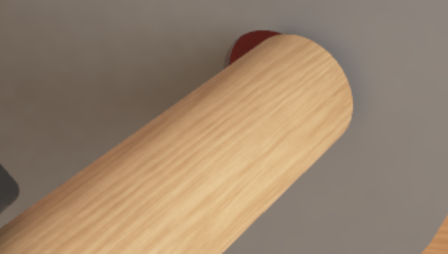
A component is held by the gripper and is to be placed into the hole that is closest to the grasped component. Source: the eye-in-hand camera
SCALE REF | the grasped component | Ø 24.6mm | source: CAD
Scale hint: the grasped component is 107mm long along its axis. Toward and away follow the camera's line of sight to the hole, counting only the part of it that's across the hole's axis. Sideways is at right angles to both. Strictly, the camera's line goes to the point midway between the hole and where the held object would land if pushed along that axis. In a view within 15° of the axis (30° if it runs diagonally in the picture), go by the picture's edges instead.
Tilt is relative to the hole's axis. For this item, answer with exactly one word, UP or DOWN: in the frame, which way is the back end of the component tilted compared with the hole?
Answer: UP

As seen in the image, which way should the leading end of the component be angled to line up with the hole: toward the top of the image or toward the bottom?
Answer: top

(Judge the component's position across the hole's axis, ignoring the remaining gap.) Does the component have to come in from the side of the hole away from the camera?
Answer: No

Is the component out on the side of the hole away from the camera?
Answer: No

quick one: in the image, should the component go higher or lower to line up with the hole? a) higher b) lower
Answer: a
